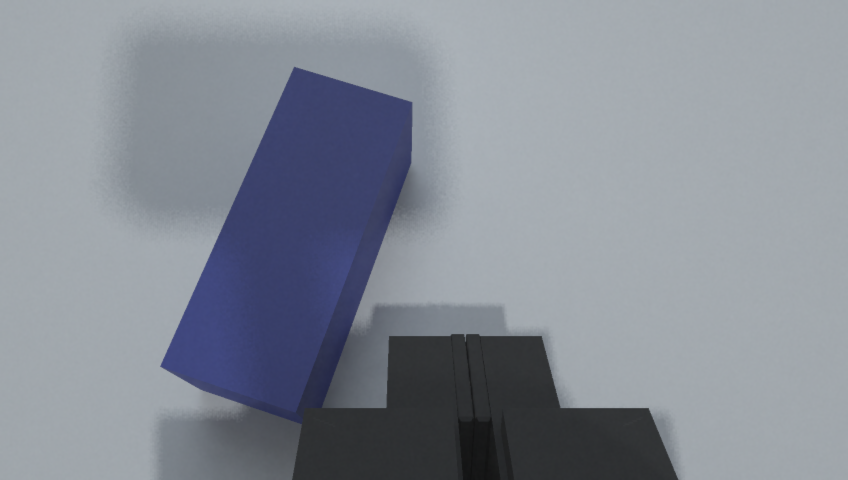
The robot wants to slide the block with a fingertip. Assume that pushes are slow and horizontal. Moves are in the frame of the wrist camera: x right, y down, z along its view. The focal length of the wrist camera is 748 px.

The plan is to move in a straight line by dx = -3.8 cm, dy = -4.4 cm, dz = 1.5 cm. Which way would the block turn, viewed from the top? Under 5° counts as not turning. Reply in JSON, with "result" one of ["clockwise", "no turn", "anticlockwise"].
{"result": "anticlockwise"}
